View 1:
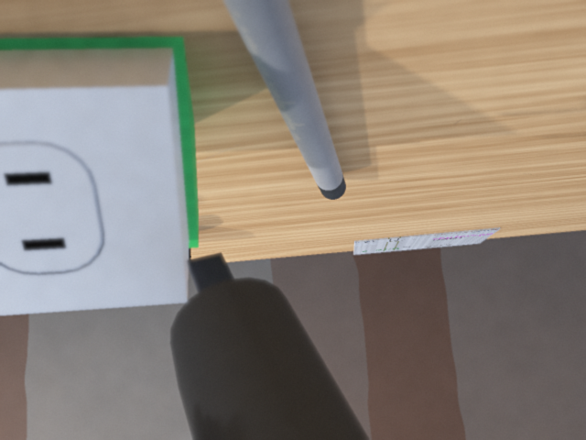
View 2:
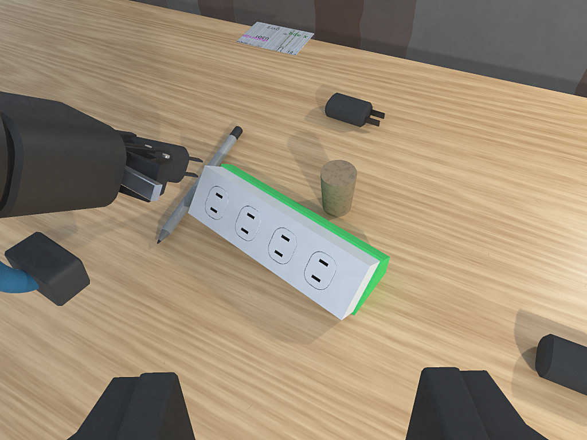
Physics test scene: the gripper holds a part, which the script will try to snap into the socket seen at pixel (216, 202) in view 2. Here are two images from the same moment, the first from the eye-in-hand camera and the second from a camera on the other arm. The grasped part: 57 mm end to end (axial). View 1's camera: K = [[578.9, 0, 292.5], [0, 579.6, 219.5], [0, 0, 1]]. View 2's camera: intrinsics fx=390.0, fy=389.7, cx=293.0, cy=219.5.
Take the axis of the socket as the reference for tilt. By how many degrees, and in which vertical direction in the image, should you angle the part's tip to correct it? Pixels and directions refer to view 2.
5.1° up

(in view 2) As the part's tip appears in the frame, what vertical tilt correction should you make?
Tip tilted up

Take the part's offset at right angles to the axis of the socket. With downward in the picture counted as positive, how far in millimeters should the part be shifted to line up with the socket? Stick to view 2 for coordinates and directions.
+27 mm

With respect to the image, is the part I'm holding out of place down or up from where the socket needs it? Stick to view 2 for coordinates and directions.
up

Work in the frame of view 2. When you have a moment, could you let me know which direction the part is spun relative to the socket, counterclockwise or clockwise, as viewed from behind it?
Counterclockwise

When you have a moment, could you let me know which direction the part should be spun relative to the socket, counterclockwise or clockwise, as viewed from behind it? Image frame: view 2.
Clockwise

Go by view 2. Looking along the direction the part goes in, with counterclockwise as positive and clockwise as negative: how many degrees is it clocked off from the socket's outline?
2.6°

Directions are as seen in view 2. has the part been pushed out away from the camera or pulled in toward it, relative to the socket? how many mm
pushed out away from the camera, 18 mm

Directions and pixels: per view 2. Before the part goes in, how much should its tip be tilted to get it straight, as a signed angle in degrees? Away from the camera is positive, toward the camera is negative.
+12.1°

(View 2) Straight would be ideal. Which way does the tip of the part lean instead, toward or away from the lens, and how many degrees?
Toward the lens, 12.1°

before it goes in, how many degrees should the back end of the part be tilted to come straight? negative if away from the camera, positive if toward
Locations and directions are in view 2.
+12.1°
